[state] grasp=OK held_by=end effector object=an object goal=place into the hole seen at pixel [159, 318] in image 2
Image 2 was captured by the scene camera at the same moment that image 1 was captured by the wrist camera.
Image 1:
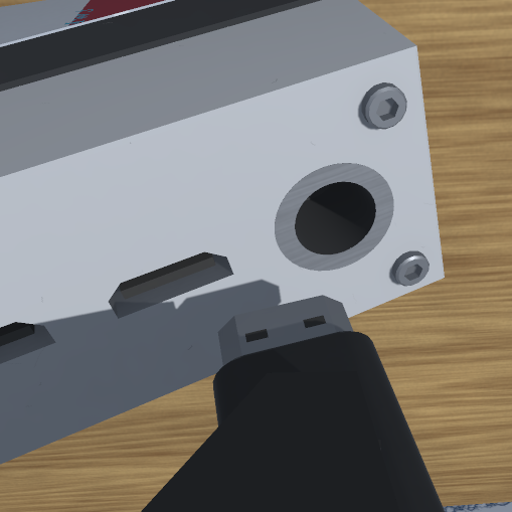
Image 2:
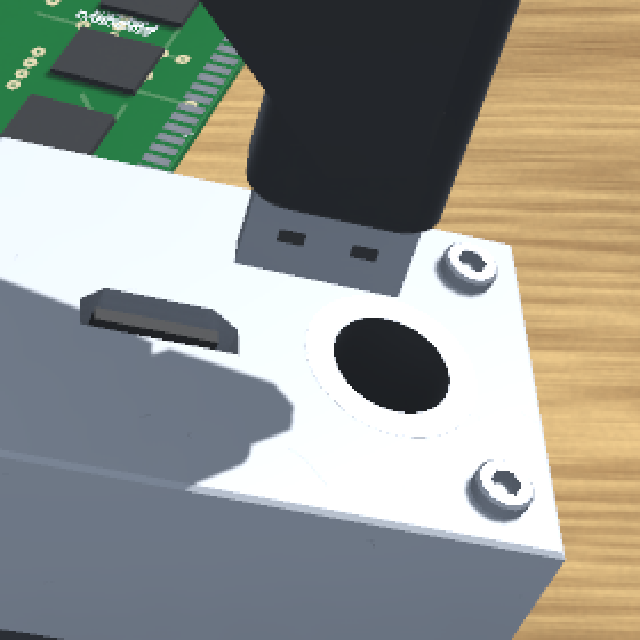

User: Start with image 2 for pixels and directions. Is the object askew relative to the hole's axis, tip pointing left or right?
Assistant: Right

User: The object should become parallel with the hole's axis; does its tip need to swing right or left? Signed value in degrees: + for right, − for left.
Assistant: -6.2

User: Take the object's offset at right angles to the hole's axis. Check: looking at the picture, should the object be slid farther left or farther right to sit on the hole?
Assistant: Farther left

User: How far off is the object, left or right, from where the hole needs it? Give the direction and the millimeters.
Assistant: 10.2 mm right

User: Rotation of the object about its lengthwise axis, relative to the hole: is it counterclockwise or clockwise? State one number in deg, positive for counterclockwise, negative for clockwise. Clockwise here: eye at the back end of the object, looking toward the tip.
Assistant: -7.0

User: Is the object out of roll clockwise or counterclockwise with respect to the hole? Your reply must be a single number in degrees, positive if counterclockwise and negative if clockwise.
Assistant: -7.0
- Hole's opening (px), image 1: [170, 281]
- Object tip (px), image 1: [281, 318]
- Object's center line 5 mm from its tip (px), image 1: [289, 348]
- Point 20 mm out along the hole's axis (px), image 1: [202, 402]
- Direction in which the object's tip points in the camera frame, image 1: [-0.32, -0.55, 0.77]
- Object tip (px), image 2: [317, 264]
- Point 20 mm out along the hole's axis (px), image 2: [231, 157]
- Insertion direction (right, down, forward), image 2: [-0.30, 0.72, 0.63]
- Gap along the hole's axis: 0.0117 m
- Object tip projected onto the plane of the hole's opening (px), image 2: [272, 353]
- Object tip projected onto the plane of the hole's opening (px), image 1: [255, 260]

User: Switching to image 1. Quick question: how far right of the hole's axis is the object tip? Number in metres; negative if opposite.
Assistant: 0.0103

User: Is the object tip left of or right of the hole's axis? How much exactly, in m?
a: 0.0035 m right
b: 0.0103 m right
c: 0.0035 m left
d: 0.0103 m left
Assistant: b

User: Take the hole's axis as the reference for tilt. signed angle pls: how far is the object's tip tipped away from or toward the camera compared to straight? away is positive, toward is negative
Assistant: +2.2°
